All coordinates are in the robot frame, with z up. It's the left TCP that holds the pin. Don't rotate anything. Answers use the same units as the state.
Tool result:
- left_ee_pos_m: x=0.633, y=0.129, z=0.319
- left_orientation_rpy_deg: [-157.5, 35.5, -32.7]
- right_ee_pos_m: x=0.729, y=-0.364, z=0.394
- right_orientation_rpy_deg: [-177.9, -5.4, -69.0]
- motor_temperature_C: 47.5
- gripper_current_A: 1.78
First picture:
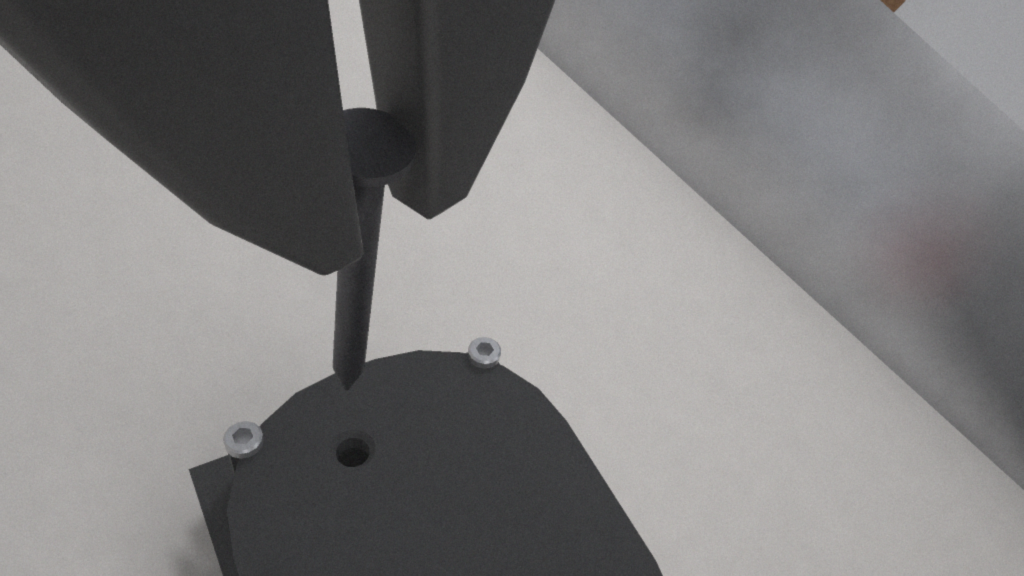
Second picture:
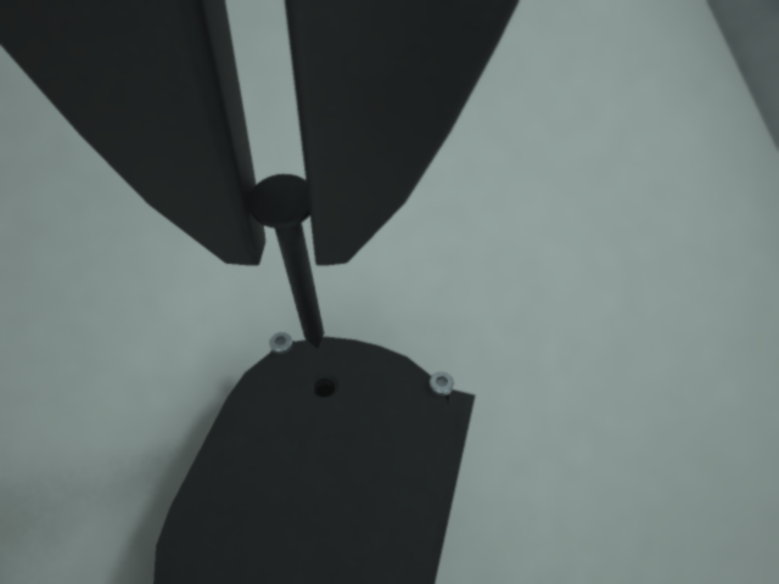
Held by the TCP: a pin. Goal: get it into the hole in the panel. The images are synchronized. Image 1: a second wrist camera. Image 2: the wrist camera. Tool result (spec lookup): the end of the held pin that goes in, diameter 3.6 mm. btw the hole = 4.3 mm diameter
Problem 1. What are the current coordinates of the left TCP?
x=0.633, y=0.129, z=0.319
